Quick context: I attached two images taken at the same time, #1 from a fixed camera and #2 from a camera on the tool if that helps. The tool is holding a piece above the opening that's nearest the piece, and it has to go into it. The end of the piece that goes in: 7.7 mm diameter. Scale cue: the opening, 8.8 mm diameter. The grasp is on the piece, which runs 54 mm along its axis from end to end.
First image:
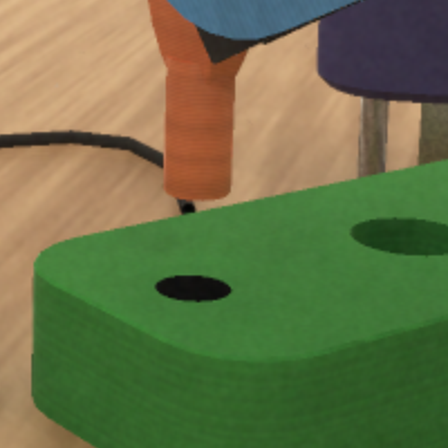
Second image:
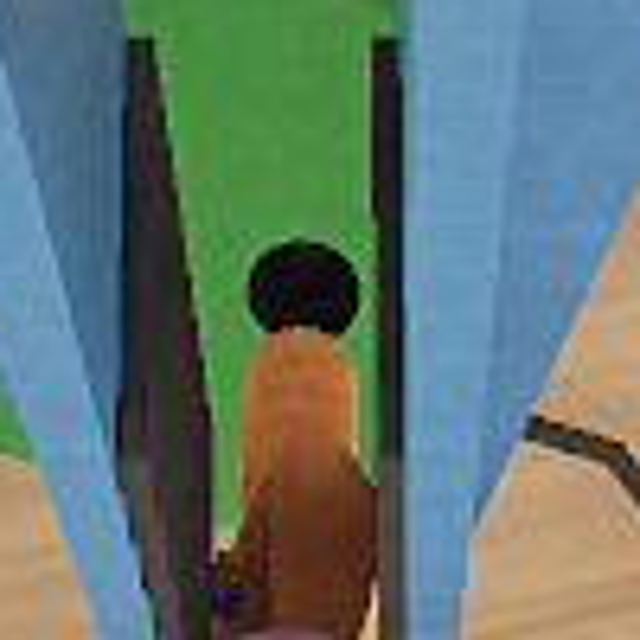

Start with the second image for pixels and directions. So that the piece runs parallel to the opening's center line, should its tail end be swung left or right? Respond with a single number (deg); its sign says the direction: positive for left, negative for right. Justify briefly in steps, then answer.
Tip at [301, 373]
30 mm back along its center line: [292, 621]
If it were straight, that would be at [292, 621]
The difference has a component of 0.2 px left
At about 15.86 px/mm, that's 0.2 / 15.86 = 0.0 mm
Its tail end leans asin(0.0 / 30) = 0° that way
Answer: 0

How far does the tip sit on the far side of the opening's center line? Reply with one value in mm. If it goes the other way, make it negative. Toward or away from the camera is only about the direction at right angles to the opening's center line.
0.0
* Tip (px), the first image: [196, 191]
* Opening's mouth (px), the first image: [193, 288]
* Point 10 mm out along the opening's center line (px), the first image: [196, 205]
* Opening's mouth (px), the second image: [303, 293]
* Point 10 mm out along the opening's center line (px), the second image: [301, 362]
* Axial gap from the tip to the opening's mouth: 11.6 mm
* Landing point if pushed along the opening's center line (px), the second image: [303, 293]
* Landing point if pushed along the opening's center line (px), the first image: [193, 288]
